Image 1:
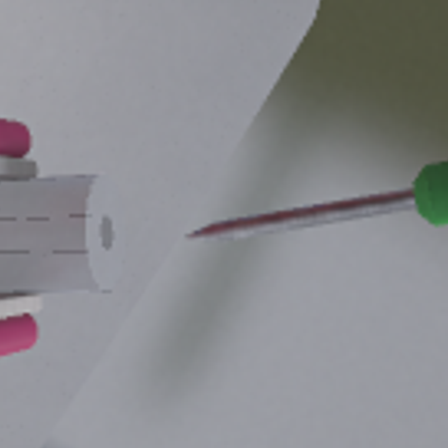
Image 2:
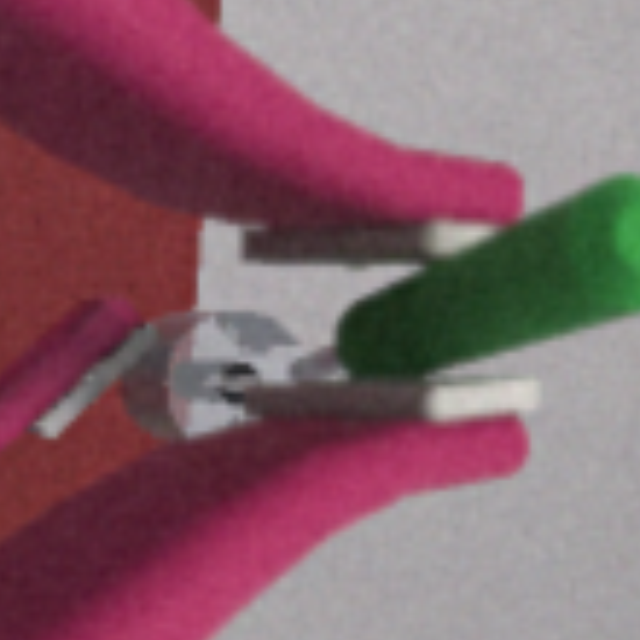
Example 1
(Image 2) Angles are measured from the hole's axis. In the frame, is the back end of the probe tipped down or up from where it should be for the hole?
up

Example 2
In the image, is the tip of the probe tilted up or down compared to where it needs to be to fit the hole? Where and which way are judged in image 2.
down

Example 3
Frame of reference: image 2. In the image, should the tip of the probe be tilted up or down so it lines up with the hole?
up

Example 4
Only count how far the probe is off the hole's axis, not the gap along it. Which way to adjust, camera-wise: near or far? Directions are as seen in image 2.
Near.

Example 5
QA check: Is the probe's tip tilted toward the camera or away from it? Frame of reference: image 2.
The tip is tilted 5° away from the camera.

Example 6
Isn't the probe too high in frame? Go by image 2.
Yes

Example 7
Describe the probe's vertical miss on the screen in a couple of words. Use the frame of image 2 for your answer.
Too far up

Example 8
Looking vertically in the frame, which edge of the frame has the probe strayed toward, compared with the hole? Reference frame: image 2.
The top edge
